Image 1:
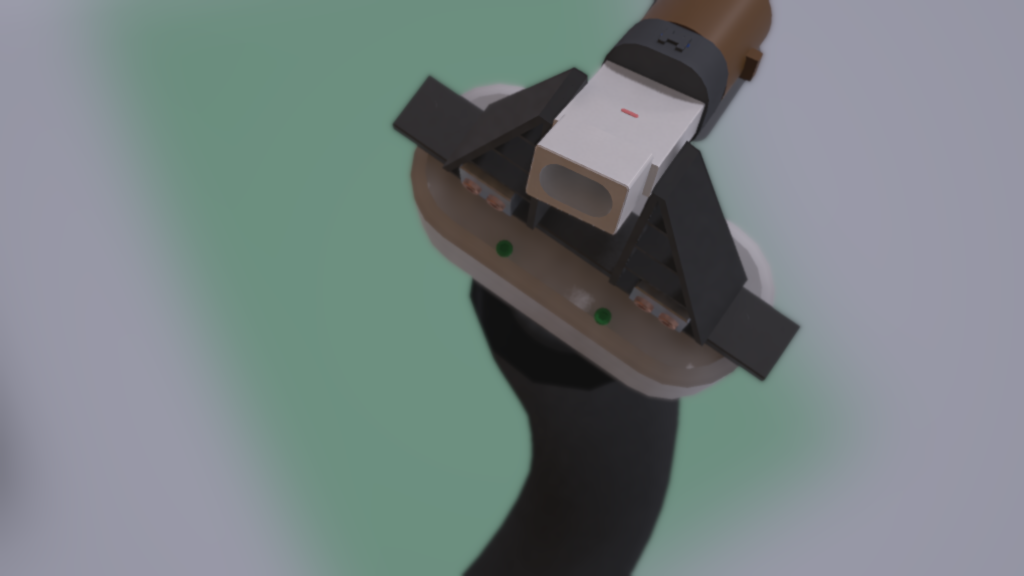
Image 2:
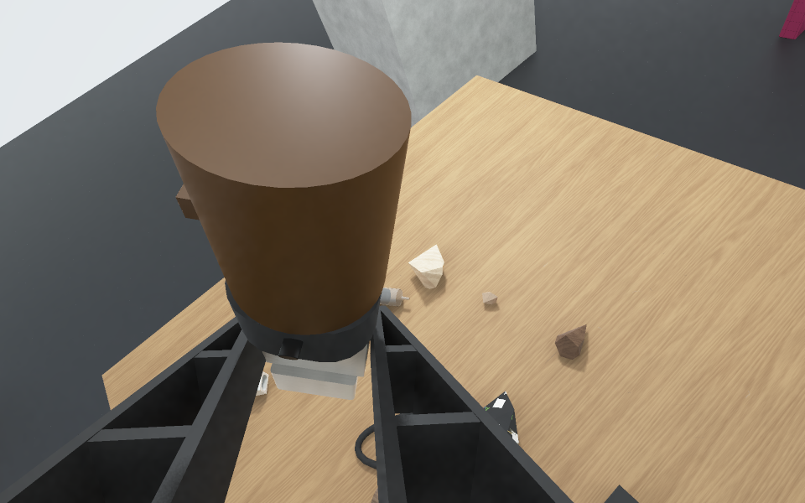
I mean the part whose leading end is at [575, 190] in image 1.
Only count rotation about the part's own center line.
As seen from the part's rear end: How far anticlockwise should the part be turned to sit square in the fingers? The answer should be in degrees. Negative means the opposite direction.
10
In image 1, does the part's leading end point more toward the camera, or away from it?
toward
